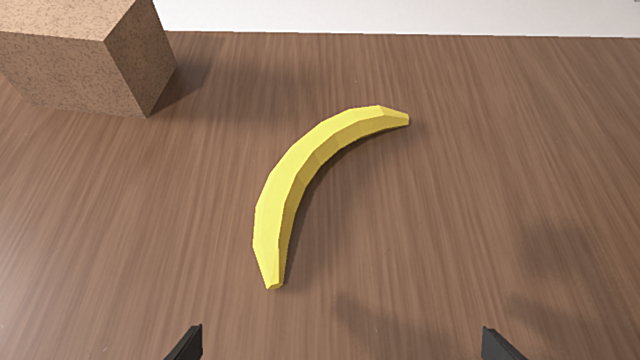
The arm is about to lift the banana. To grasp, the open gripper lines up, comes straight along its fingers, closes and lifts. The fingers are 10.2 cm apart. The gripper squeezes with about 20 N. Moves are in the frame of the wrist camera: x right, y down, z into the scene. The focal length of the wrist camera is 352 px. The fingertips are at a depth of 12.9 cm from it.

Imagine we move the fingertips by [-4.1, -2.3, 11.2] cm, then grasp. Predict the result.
It's held firmly, and lifts cleanly.

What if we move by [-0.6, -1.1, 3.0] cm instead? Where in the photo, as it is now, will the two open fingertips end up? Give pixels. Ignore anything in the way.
[212, 283] and [439, 285]

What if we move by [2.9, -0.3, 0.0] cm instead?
[281, 329] and [559, 332]

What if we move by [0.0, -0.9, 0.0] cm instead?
[202, 314] and [481, 316]

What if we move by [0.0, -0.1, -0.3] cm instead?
[199, 339] and [486, 342]

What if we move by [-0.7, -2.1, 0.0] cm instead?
[183, 282] and [462, 285]

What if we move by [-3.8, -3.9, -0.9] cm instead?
[83, 234] and [382, 238]

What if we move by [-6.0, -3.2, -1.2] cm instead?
[8, 258] and [317, 261]
